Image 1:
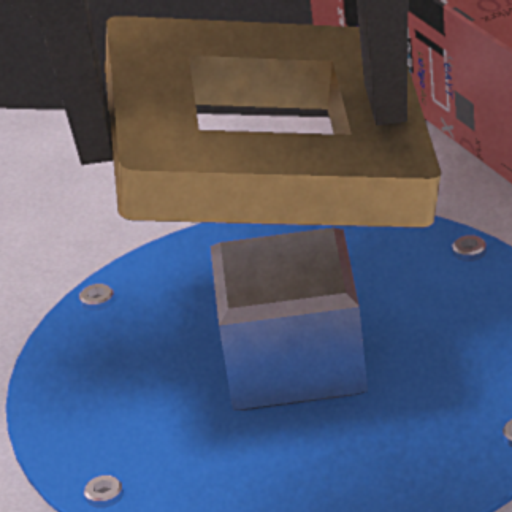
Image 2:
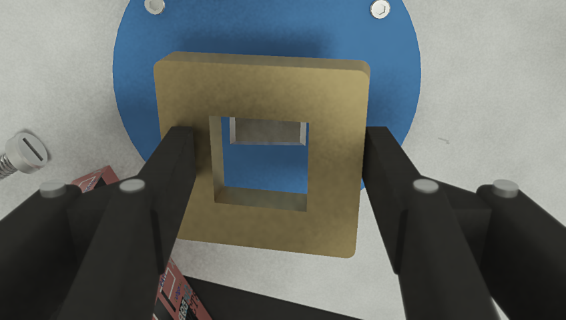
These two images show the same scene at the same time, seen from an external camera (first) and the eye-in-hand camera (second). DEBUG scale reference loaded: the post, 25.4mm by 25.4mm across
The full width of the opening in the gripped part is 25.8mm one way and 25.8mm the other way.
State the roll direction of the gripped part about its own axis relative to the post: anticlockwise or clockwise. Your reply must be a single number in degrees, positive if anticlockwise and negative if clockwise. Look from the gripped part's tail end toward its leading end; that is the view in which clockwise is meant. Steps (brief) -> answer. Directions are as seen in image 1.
Across its leading end, its midline runs from (111, 138) to (412, 147)
Matched to the post, that would run from (111, 136) to (412, 149)
So it's rolled about 1° anticlockwise
Answer: 1

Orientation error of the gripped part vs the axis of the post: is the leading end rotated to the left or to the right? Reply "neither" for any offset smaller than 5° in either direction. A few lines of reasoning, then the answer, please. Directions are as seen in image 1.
Leading end at (264, 143)
10 mm back along its center line: (268, 92)
If it were straight, that would be at (257, 93)
The difference has a component of 10.9 px to the right
At about 5.78 px/mm, that's 10.9 / 5.78 = 1.9 mm
Its tail end leans asin(1.9 / 10) = 11° that way, so its leading end points to the left
Answer: Left

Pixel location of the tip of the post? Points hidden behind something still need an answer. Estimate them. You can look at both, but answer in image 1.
(281, 267)

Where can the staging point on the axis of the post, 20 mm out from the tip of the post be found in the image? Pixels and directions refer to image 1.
(269, 175)

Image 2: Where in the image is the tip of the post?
(268, 111)

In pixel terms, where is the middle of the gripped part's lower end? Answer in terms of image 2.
(266, 149)

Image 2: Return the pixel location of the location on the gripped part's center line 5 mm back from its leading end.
(262, 157)

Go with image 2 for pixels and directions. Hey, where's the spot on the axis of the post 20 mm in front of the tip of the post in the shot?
(266, 135)

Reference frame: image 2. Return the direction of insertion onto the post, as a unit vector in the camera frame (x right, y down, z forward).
[0.00, -0.43, 0.90]

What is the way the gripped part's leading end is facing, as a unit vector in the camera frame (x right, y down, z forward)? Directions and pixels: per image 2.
[0.19, -0.43, 0.88]

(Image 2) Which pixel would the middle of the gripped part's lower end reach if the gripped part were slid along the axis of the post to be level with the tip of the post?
(268, 117)

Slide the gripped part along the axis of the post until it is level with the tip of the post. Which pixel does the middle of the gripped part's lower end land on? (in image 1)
(279, 260)

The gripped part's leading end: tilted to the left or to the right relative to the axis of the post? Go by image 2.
Right
